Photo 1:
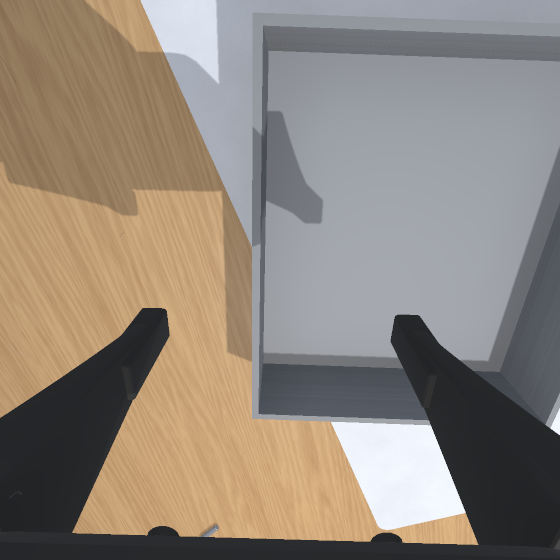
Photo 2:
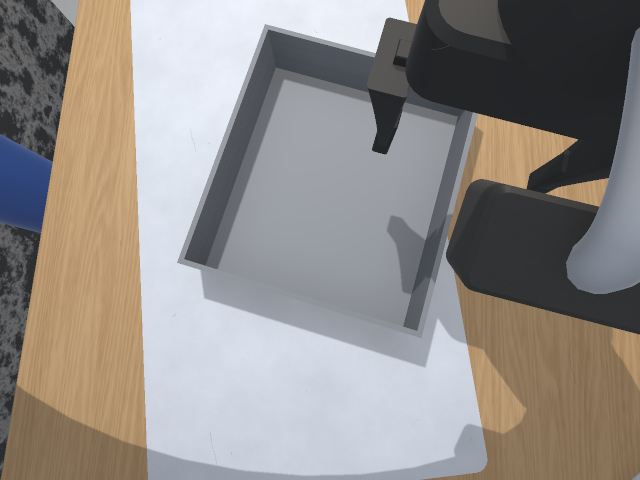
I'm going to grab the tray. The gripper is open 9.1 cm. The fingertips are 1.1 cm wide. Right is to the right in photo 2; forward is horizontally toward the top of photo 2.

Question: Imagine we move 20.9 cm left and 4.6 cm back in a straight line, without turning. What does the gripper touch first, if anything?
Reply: Nothing
